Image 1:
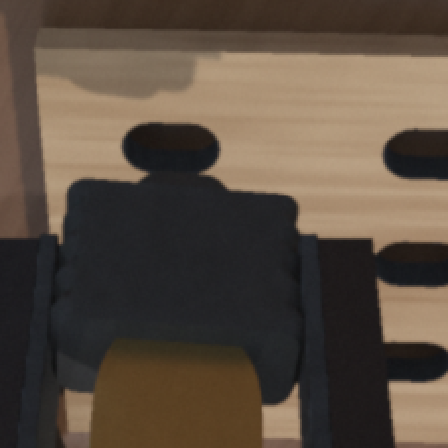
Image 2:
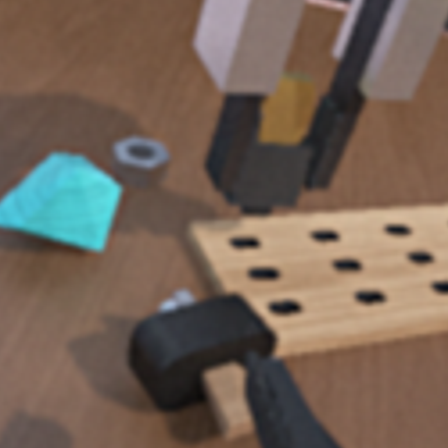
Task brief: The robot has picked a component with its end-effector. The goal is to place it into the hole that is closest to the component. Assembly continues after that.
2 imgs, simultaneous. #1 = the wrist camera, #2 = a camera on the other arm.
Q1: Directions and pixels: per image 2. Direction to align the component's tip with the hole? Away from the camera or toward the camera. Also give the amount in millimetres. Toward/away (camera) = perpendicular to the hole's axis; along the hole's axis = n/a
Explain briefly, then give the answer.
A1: Image 2: tip at [255, 212], hole at [244, 242]
Image 1: tip at [181, 194], hole at [171, 148]
Let g be the gap along the axis, d the offset away from image 2's camera, and s the offset to the right in image 2
s ≈ 1.1 mm
In image 2 it looks 10.6 mm out along the axis: 0.82 g + 0.57 d = 10.6
In image 1 it looks 5.0 mm out along the axis: 0.55 g - 0.77 d + 0.33 s = 5.0
Solving: g = 11.4 mm, d = 2.1 mm
Final answer: Toward, 2.1 mm
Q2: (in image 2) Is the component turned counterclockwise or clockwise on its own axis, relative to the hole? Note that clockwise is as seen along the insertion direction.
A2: Clockwise
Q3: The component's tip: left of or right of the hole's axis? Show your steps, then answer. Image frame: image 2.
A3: Tip at [255, 212], hole at [244, 242]
Gap along the axis ≈ 11.4 mm
Pushed straight in, it lands at [248, 240]
Its miss has a component of 3.2 px right
Scale that way ≈ 2.98 px/mm
Offset = 3.2 / 2.98 = 1.1 mm
Final answer: Right
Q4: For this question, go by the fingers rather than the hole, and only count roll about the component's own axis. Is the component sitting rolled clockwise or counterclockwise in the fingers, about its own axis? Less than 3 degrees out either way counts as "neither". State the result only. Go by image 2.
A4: Clockwise
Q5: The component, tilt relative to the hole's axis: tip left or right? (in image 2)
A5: Left
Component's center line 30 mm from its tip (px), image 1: [176, 376]
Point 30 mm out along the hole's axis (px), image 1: [151, 308]
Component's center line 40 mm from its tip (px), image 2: [284, 105]
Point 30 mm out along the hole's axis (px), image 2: [262, 166]
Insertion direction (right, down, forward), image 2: [-0.08, 0.79, 0.61]
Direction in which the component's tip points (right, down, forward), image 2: [-0.13, 0.78, 0.61]
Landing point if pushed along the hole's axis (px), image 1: [187, 139]
